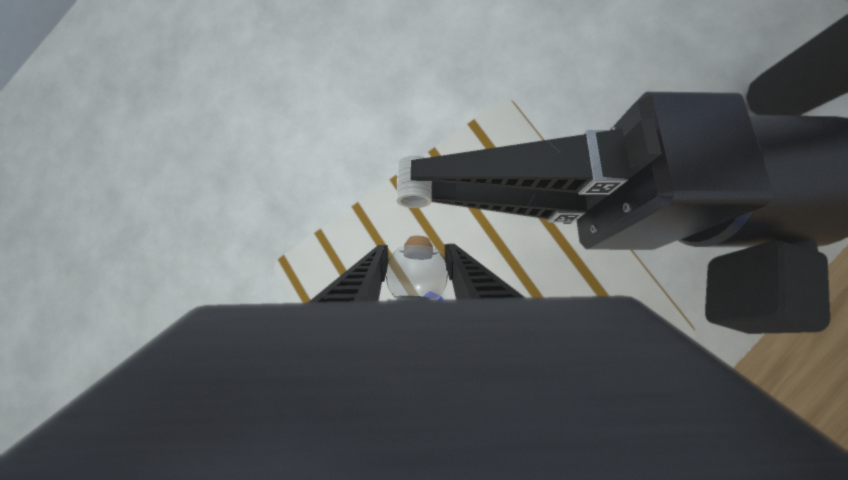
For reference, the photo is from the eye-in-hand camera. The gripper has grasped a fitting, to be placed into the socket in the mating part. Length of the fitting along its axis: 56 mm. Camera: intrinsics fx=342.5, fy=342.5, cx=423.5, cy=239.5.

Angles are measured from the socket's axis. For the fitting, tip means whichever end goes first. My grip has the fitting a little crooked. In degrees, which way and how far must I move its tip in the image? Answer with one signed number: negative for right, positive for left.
2.7°
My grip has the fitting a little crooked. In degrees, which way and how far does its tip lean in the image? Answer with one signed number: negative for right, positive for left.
-2.7°
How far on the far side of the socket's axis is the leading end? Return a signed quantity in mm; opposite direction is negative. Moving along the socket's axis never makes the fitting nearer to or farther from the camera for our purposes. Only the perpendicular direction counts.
-8
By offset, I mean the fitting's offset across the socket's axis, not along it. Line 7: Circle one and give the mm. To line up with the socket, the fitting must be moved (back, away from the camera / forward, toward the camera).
Back, away from the camera, 8 mm
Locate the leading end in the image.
[419, 238]
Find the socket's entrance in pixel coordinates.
[414, 201]
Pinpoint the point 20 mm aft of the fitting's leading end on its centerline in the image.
[416, 277]
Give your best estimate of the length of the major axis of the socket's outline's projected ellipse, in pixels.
27 px
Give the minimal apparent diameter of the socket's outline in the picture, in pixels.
11 px
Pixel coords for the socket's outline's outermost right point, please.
[427, 201]
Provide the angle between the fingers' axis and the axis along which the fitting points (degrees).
57.2°
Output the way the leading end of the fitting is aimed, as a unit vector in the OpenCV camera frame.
[0.05, -0.96, 0.28]
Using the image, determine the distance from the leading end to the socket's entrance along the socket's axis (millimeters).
24 mm
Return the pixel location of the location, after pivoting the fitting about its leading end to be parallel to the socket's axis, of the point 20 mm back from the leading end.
[418, 277]
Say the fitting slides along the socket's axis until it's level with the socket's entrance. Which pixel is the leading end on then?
[419, 195]
